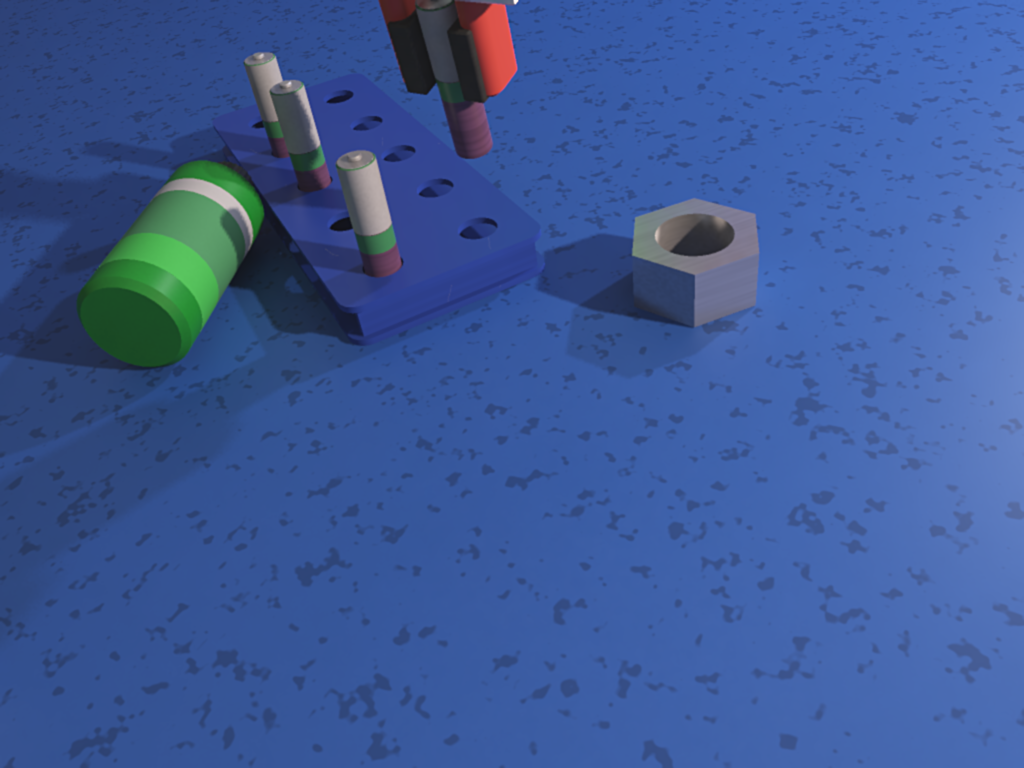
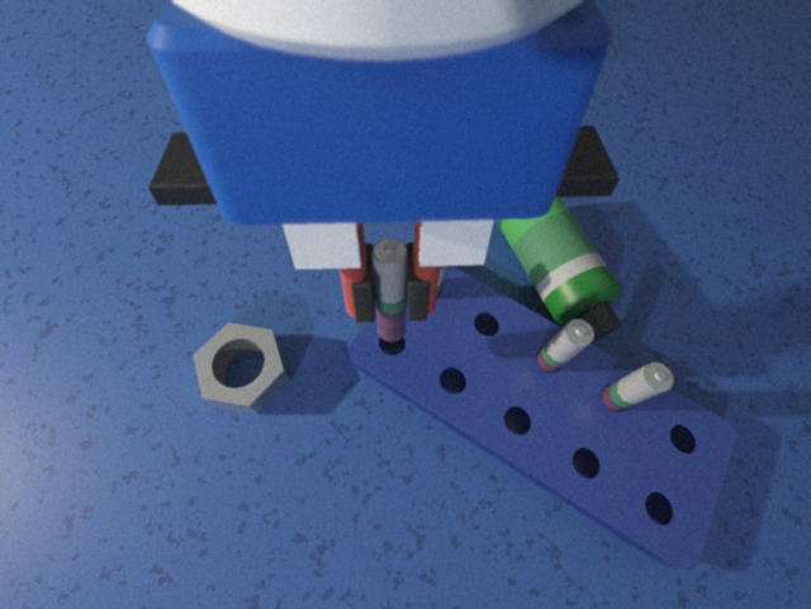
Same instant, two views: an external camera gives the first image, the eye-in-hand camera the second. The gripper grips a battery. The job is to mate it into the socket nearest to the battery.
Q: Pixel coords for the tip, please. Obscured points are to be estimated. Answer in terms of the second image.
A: [391, 330]
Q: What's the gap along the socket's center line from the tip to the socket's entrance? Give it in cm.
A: 2.36 cm
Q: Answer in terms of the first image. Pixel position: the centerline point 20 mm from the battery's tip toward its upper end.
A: [458, 85]
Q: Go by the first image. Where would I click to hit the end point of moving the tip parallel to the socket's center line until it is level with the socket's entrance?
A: [486, 221]
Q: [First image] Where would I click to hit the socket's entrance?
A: [477, 228]
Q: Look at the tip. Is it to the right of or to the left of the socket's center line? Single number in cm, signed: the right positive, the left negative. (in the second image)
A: -0.05
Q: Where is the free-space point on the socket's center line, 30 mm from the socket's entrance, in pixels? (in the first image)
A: [461, 132]
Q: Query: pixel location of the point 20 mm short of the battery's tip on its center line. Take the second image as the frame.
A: [391, 298]
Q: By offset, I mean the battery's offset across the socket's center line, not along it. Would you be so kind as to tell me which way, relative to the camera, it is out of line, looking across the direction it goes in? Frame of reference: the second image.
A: Toward the camera
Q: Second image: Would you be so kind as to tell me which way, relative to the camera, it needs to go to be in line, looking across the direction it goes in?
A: Away from the camera
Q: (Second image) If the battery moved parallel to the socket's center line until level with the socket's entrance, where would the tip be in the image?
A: [390, 350]
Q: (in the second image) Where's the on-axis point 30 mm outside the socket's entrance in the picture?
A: [394, 313]
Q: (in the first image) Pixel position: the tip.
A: [474, 147]
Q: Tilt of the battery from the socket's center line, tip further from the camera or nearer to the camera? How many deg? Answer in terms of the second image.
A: 11° nearer
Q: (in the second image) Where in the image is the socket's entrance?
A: [392, 342]
